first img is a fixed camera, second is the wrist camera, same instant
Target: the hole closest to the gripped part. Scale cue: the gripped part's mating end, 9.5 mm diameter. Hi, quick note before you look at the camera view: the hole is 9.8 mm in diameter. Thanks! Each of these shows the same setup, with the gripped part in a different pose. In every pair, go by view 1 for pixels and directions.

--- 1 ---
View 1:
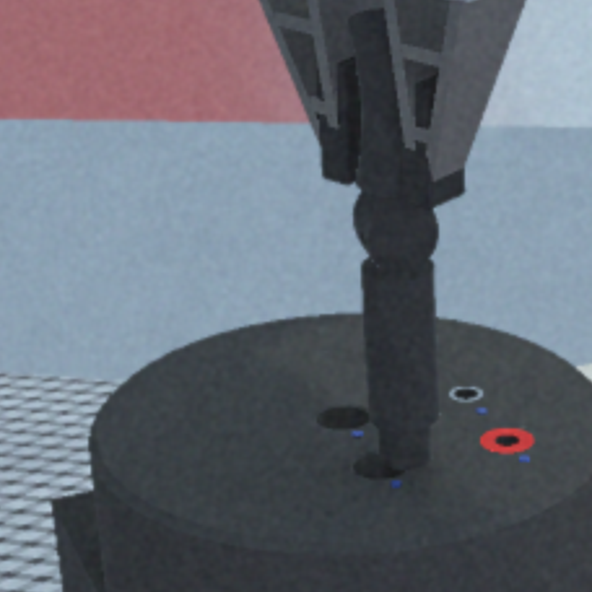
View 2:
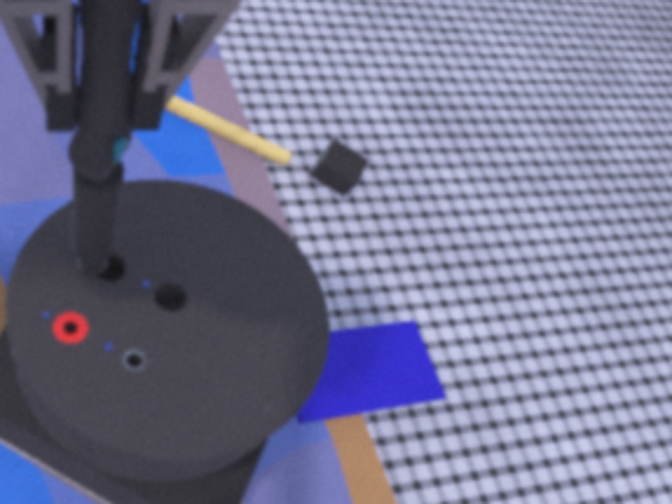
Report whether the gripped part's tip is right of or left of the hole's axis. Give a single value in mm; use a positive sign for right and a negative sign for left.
4.5
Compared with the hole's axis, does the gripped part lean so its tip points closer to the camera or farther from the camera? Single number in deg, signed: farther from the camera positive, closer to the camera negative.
1
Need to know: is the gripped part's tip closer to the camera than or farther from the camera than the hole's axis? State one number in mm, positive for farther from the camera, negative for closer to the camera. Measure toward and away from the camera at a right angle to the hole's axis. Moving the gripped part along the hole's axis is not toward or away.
-3.3
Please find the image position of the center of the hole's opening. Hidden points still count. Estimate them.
(380, 464)

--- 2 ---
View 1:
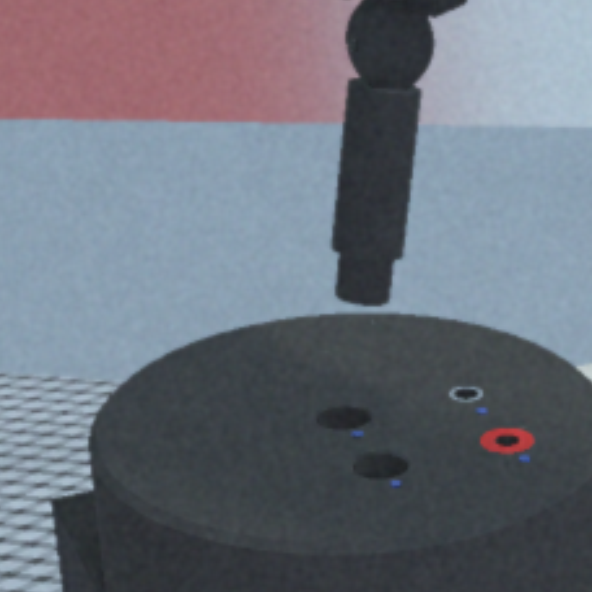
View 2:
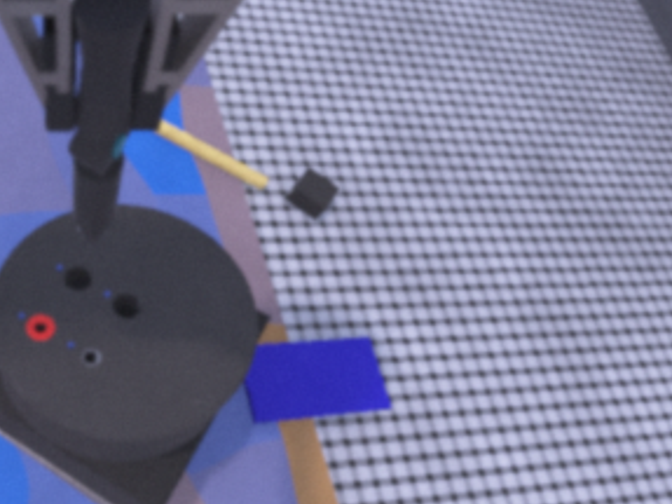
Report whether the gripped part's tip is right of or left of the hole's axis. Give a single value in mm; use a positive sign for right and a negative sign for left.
-1.8
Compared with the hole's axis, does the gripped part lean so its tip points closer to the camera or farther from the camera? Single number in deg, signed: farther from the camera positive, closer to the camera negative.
-9
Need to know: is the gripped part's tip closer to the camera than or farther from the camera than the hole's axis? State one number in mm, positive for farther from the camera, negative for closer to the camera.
3.4
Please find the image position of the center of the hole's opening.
(380, 464)

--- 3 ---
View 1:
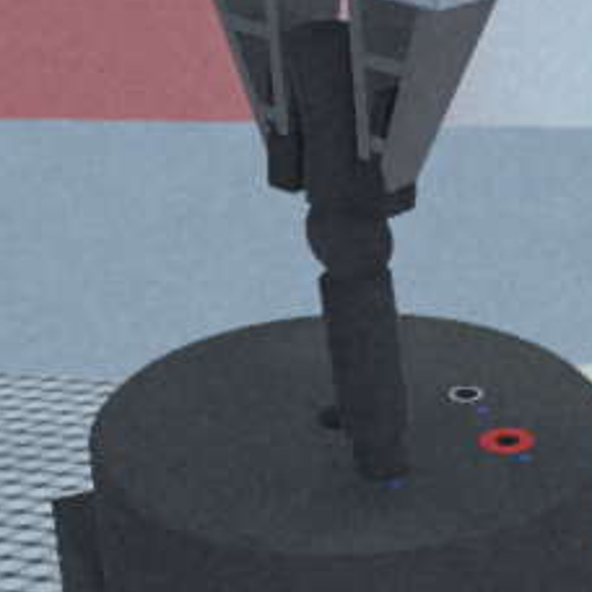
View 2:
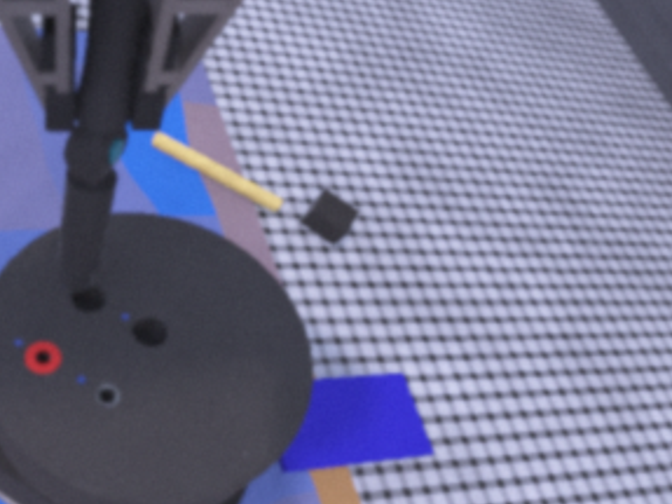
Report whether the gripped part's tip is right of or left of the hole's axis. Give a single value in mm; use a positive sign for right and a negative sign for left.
0.3
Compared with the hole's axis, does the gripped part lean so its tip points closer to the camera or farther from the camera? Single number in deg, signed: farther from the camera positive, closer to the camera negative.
2
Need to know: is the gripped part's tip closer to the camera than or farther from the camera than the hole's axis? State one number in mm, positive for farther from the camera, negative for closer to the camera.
-5.4
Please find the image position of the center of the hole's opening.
(380, 464)

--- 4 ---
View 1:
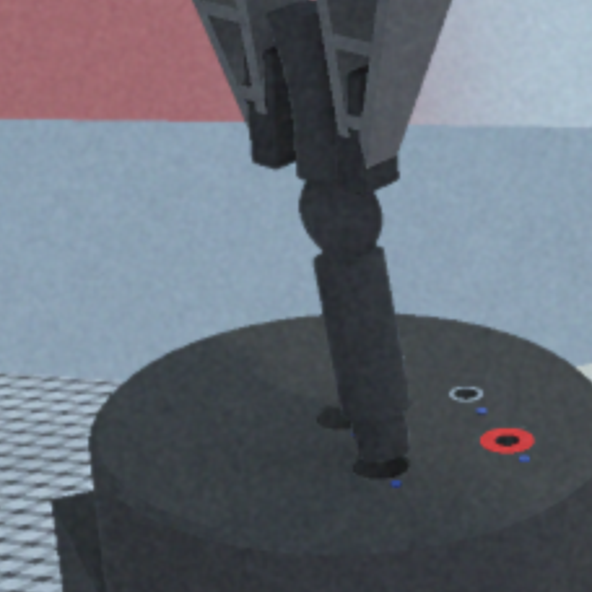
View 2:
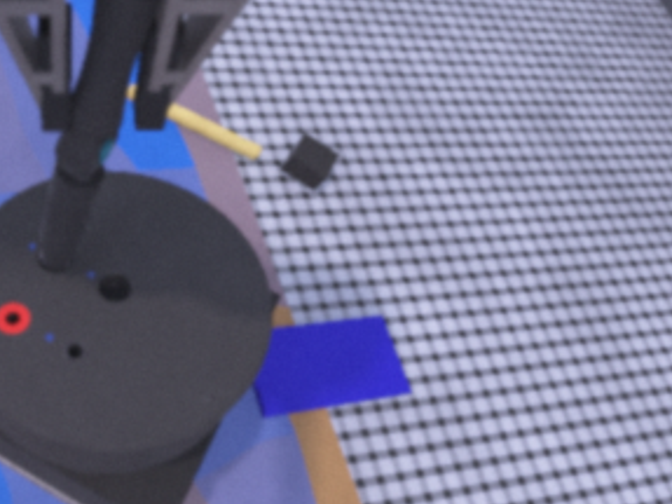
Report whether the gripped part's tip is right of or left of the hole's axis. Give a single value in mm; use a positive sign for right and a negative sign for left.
0.8
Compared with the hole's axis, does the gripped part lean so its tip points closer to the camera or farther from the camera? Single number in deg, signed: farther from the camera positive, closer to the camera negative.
-7
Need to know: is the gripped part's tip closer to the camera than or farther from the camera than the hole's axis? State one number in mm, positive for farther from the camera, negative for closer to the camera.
1.1
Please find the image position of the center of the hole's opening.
(380, 464)
